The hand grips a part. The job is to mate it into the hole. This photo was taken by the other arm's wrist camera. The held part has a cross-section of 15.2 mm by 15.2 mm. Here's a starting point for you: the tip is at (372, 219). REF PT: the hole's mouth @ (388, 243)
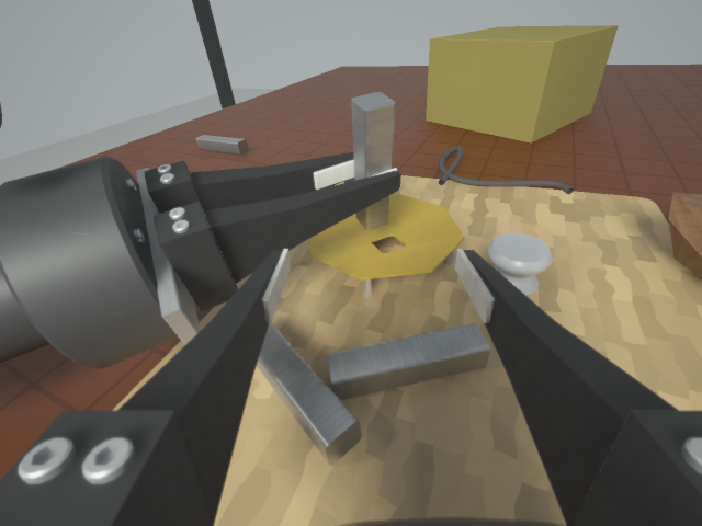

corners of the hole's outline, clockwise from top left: (369, 241), (392, 233), (407, 245), (383, 254)
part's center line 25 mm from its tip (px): (372, 183)
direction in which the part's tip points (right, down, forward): [0.03, 0.68, 0.73]
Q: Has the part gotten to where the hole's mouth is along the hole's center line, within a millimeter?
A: no
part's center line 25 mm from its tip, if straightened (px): (370, 178)
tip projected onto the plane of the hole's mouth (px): (373, 241)
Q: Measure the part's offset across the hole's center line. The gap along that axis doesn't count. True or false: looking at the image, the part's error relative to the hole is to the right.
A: False
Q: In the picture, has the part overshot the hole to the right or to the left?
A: It has overshot to the left.
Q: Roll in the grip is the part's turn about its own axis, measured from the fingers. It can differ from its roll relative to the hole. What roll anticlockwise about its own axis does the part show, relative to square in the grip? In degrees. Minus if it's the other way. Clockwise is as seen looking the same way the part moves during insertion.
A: -1
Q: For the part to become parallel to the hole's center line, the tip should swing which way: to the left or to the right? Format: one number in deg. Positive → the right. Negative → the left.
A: 2
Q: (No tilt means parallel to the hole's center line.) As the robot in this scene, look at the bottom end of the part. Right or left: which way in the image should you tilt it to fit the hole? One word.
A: right
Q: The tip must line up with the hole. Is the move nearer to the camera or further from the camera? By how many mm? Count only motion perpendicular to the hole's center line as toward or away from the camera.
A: 3.0 mm nearer
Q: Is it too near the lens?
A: No
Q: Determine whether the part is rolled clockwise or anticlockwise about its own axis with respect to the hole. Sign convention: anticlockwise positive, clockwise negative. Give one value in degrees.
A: -1
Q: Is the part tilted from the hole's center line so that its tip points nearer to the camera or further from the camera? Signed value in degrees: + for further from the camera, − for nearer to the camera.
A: 11
